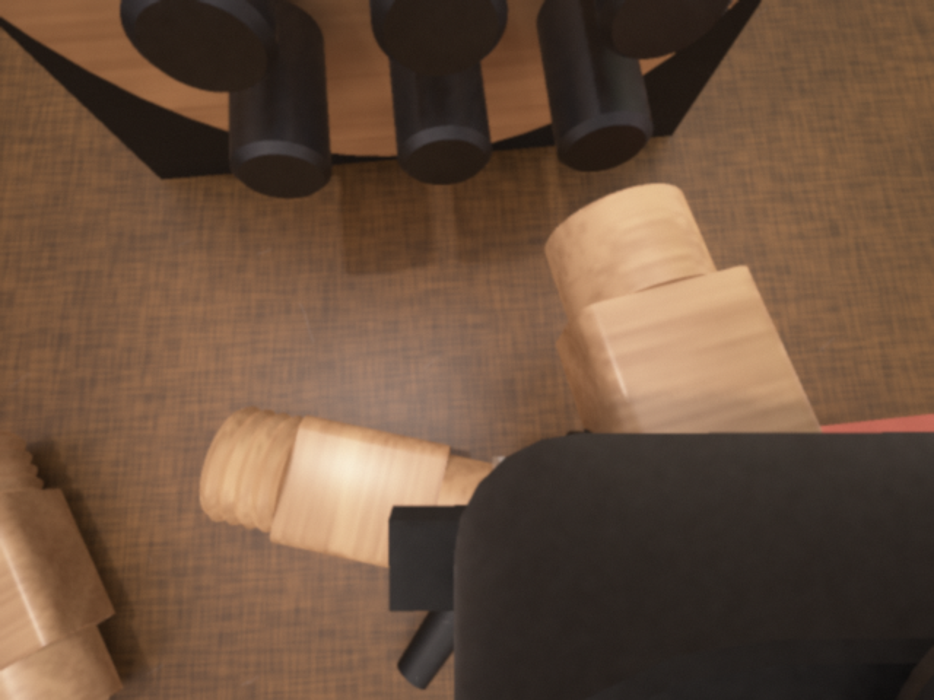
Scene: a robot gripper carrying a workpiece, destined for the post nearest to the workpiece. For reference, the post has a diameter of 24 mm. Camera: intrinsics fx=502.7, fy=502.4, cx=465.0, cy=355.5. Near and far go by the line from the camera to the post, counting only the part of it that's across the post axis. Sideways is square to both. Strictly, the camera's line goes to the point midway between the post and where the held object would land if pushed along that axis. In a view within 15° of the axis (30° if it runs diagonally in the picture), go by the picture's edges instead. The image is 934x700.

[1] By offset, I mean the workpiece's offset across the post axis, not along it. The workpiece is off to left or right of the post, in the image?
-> Left
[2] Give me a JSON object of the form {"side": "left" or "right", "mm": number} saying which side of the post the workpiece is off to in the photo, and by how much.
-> {"side": "left", "mm": 1.7}
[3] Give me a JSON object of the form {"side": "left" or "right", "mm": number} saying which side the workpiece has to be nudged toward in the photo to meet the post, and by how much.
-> {"side": "right", "mm": 1.7}
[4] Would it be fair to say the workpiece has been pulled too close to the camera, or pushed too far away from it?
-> pulled
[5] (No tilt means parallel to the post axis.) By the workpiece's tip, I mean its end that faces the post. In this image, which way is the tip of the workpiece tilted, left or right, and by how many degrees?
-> Left, 9.7 degrees
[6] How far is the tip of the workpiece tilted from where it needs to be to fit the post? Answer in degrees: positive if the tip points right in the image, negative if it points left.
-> -9.7°
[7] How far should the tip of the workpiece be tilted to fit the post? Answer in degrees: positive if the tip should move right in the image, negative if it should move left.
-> +9.7°
